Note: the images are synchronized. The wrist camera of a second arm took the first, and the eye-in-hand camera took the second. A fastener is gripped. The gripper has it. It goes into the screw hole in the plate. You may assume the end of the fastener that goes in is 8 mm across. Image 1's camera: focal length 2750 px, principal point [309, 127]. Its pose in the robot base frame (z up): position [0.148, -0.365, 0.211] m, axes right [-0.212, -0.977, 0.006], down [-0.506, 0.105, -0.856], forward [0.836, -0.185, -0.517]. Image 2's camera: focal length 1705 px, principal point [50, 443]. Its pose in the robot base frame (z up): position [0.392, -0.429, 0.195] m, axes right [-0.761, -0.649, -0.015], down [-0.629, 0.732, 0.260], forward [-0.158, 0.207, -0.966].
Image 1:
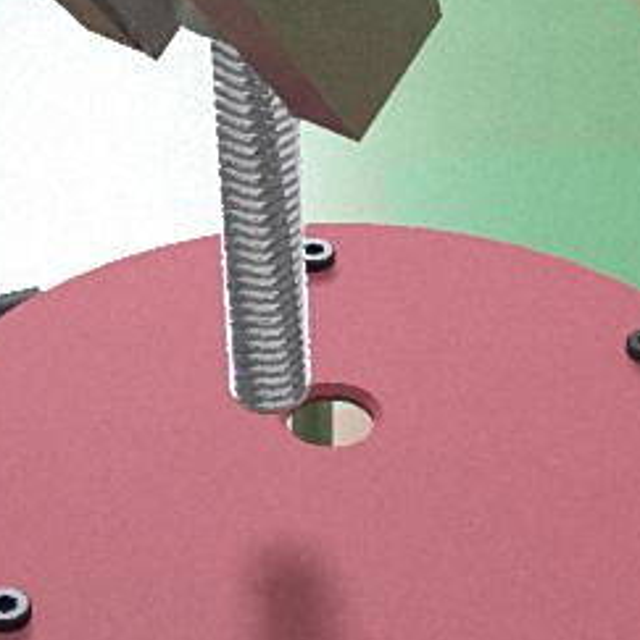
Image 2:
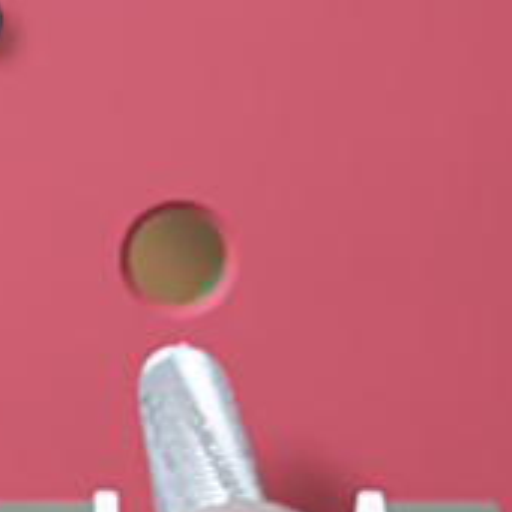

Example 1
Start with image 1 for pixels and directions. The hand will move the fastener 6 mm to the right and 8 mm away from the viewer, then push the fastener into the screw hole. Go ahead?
No. Swing the fastener's back end 2° to the right and 4° away from the viewer, pivoting on its tip. Then make that move, and slide it straight in.
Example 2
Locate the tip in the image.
[270, 390]
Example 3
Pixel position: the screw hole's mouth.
[330, 413]
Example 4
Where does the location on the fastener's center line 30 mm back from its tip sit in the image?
[258, 144]
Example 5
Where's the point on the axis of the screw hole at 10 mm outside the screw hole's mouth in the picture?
[331, 334]
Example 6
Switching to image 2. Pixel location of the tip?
[182, 386]
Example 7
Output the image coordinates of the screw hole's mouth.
[178, 259]
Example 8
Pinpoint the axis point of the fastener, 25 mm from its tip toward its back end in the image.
[206, 489]
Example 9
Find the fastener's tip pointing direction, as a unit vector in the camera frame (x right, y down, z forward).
[0.00, -0.34, 0.94]
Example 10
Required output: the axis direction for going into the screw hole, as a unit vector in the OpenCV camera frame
[0.01, -0.26, 0.97]
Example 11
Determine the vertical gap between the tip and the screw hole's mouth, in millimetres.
9 mm
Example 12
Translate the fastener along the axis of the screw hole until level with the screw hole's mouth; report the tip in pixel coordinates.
[176, 365]
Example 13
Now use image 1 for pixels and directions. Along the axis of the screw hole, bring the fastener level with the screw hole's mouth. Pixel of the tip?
[271, 461]
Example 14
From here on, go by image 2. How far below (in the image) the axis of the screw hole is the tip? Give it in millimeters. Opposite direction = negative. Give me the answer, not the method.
10
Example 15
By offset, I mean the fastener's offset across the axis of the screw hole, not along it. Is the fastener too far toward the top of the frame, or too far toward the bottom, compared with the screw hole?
Too far toward the bottom
